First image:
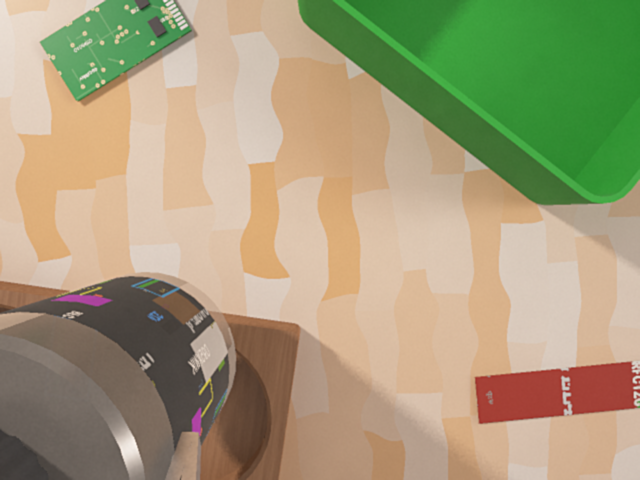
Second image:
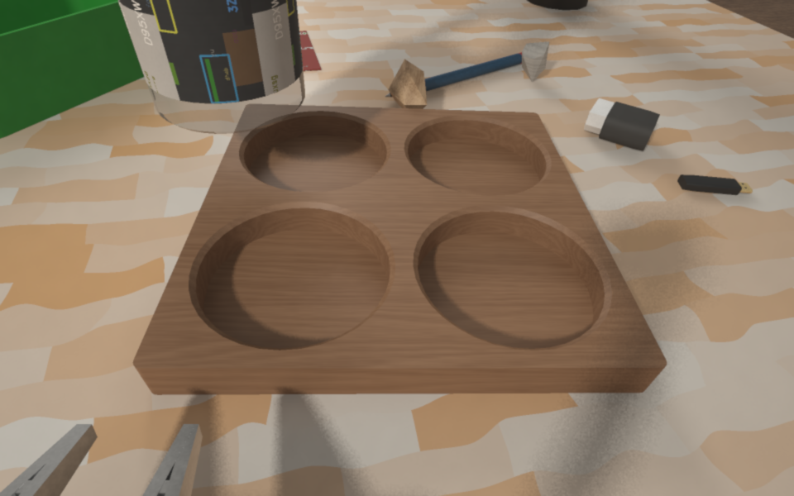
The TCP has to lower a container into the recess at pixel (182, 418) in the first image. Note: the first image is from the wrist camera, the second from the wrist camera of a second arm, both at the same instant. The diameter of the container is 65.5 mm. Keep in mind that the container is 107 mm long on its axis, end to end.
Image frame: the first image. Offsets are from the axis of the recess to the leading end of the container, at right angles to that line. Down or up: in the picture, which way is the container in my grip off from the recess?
up
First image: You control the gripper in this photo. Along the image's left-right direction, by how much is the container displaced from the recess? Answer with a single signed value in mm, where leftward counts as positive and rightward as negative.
+3 mm
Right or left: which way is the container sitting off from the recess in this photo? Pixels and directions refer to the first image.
left
